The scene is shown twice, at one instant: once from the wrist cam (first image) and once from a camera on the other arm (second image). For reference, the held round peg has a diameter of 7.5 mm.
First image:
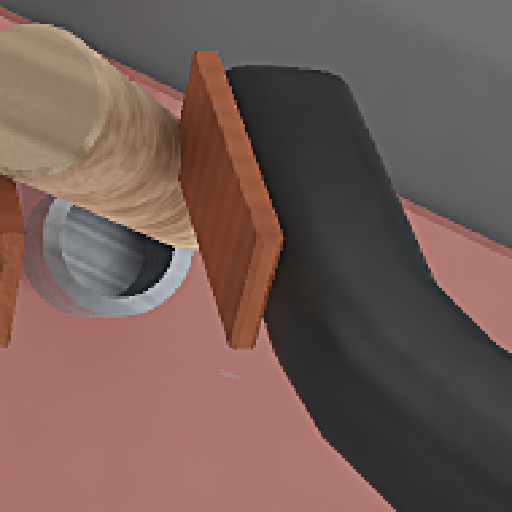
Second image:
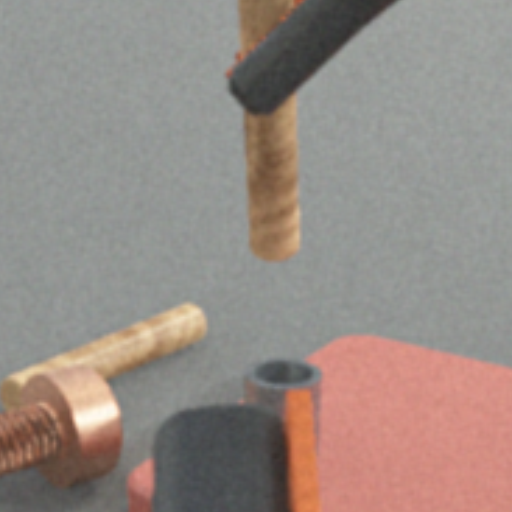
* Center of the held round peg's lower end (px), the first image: (192, 197)
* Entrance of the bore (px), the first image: (117, 241)
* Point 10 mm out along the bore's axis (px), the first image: (141, 234)
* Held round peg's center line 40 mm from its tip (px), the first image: (67, 122)
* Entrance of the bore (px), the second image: (283, 372)
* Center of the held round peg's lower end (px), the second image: (274, 247)
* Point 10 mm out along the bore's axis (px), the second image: (285, 312)
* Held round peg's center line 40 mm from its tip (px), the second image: (266, 17)
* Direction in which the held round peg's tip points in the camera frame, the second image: [0.06, 0.66, 0.74]
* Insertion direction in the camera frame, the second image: [-0.01, 0.89, 0.46]
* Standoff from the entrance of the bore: 0.0197 m
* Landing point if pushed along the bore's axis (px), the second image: (270, 367)
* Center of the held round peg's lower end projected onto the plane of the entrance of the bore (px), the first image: (138, 216)
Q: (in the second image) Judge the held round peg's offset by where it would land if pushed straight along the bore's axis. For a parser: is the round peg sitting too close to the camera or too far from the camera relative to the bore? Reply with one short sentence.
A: It is too far from the camera.
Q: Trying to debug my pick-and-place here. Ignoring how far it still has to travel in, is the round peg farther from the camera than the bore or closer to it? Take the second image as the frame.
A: Farther
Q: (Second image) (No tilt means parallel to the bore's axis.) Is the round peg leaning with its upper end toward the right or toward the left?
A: Its upper end is leaning toward the left.
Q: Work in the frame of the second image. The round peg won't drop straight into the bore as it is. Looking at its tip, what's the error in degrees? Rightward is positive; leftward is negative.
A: +3°
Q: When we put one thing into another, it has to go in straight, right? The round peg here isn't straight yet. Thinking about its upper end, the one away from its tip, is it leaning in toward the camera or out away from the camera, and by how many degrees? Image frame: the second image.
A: In toward the camera, 21 degrees.
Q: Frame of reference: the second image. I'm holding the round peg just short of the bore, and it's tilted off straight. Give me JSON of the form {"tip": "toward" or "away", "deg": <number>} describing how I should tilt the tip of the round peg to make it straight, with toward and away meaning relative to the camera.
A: {"tip": "toward", "deg": 21}
